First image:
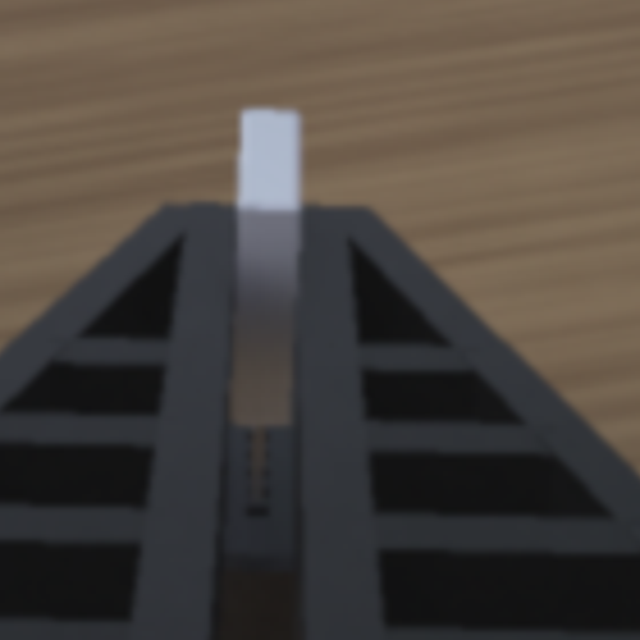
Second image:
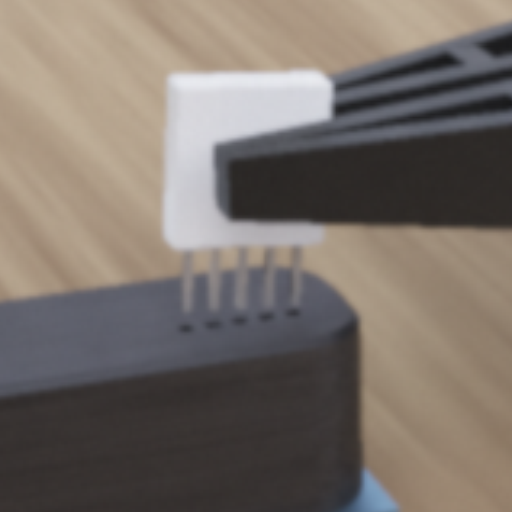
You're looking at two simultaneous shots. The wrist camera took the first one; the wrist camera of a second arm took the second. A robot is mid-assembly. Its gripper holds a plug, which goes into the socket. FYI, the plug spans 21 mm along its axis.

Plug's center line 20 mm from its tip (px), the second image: [249, 87]
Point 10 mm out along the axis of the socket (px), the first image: [261, 327]

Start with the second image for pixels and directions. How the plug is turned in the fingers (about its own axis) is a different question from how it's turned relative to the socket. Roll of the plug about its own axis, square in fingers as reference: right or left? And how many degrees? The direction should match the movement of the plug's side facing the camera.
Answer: 0°
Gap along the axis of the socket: 0.13 cm
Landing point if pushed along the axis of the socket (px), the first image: [256, 473]
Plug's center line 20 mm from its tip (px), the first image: [270, 167]

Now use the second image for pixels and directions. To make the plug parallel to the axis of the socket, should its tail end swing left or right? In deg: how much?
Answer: Left, 5°

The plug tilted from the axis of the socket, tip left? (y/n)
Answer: Yes

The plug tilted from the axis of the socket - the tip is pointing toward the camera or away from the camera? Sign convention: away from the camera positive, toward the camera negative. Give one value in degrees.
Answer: -2
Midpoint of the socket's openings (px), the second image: [240, 320]
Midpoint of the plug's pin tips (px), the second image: [240, 307]
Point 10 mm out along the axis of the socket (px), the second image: [235, 215]
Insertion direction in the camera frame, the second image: [0.02, 0.89, 0.46]
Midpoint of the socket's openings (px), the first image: [257, 473]
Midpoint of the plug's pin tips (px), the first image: [257, 455]
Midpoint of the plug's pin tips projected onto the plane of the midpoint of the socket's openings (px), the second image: [241, 320]
